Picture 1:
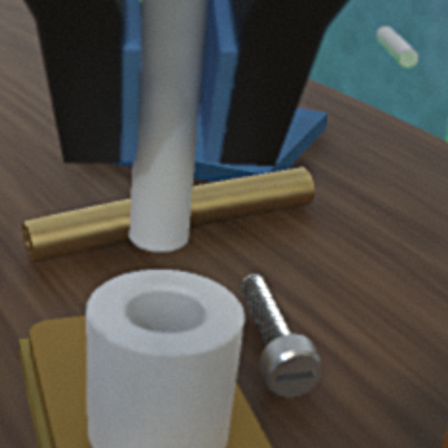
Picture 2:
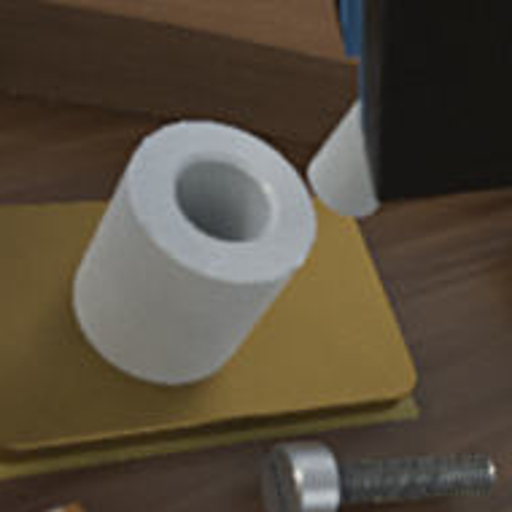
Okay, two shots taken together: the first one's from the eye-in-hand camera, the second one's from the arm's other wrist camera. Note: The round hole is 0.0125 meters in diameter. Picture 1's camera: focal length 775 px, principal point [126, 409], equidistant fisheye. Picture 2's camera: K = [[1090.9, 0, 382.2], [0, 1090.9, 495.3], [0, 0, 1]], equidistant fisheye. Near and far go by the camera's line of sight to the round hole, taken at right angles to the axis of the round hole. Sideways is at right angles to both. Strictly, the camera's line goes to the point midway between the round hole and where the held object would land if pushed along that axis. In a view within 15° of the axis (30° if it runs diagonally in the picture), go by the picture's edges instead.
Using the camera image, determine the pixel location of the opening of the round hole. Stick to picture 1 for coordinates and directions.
[165, 307]
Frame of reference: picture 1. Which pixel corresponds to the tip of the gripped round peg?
[158, 240]
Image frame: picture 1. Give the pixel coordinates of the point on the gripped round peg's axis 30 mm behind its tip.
[170, 62]
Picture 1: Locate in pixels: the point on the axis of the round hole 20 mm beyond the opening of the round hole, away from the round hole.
[172, 186]
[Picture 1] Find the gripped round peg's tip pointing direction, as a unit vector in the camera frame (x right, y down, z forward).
[-0.04, 0.77, 0.64]
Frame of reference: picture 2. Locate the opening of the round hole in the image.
[225, 196]
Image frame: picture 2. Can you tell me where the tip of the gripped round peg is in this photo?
[342, 187]
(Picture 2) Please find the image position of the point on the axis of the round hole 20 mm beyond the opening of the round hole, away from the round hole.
[297, 86]
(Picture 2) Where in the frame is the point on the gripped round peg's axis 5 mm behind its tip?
[361, 163]
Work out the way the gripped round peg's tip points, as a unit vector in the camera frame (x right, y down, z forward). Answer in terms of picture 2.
[-0.48, 0.37, 0.79]
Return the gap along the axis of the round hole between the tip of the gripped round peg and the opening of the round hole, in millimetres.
4.6 mm
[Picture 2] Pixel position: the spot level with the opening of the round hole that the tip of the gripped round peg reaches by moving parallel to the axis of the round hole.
[325, 209]
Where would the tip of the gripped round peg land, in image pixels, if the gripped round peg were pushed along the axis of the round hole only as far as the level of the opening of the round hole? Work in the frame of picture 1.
[157, 264]
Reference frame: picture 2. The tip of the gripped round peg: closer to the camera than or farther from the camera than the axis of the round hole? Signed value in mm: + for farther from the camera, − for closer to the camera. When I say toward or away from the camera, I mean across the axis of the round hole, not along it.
7.8
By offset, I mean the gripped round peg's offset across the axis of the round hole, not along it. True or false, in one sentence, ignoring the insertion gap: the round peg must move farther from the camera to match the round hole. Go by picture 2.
False, it must not move farther from the camera.
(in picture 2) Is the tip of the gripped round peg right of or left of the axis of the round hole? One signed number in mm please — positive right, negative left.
10.8
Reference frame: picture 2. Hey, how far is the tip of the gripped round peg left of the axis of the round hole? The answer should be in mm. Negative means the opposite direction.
-10.8
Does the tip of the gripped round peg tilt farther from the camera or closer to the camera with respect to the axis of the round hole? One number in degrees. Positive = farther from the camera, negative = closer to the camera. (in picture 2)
1
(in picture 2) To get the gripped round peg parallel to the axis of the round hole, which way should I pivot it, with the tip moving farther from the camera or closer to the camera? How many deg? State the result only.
Closer, 1°
